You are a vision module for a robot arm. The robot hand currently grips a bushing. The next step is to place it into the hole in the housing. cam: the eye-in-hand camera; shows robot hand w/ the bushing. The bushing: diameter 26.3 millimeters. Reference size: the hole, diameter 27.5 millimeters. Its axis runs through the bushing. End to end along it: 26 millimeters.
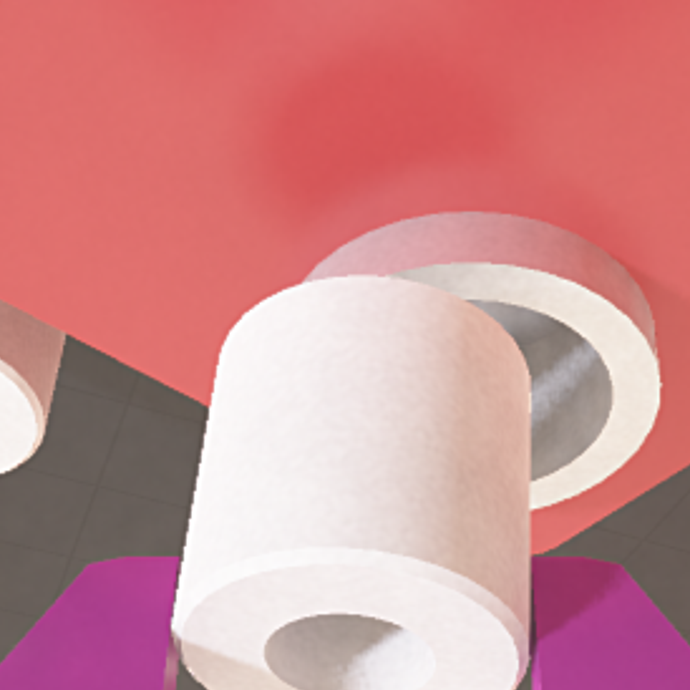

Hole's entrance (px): (466, 403)
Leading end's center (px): (374, 389)
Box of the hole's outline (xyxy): [322, 300, 612, 492]
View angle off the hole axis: 49°

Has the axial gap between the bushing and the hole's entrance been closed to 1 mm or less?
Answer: No
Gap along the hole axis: 9.0 mm
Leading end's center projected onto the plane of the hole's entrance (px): (377, 313)
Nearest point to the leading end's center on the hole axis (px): (467, 478)
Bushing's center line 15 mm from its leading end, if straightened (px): (367, 534)

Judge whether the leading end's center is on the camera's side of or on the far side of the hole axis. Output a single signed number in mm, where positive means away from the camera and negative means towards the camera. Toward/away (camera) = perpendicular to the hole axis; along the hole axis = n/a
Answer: -11.9

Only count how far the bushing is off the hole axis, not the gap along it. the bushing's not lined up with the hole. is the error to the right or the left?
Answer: to the left

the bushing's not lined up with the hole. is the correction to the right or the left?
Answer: to the right

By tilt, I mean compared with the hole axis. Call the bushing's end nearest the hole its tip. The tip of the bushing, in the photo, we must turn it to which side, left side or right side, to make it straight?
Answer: left

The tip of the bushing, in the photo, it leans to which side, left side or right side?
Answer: right
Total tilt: 2°
